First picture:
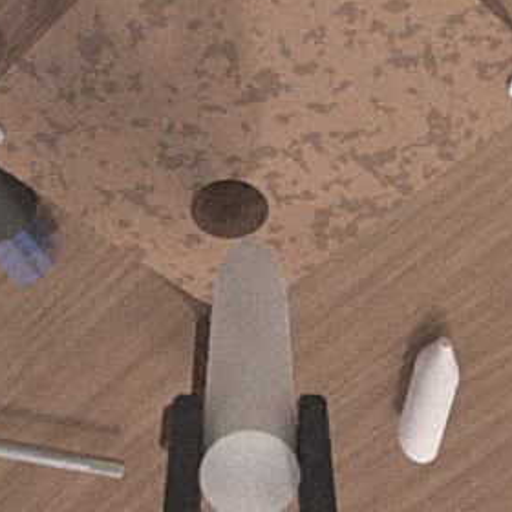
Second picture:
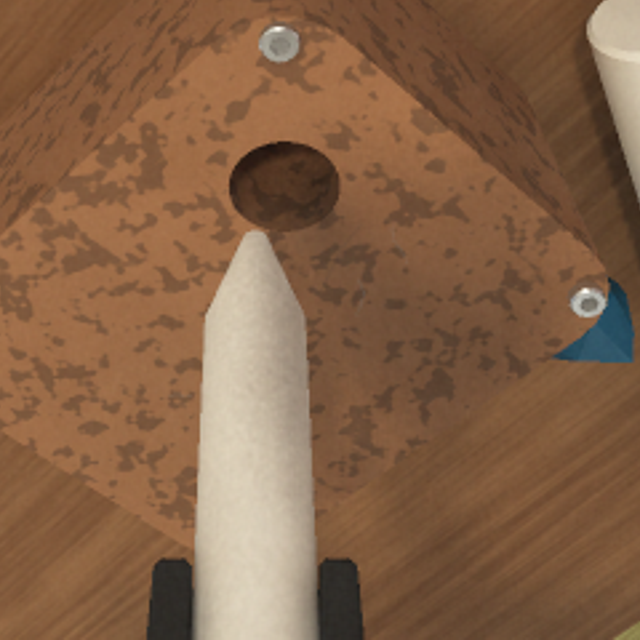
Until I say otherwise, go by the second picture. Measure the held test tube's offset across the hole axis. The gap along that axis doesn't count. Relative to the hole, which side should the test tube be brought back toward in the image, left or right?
Right
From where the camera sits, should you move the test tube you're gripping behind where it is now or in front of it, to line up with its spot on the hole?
In front
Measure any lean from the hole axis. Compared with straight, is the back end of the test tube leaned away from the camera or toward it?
Away from the camera
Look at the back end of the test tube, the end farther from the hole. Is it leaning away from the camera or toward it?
Away
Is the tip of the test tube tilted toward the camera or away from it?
toward
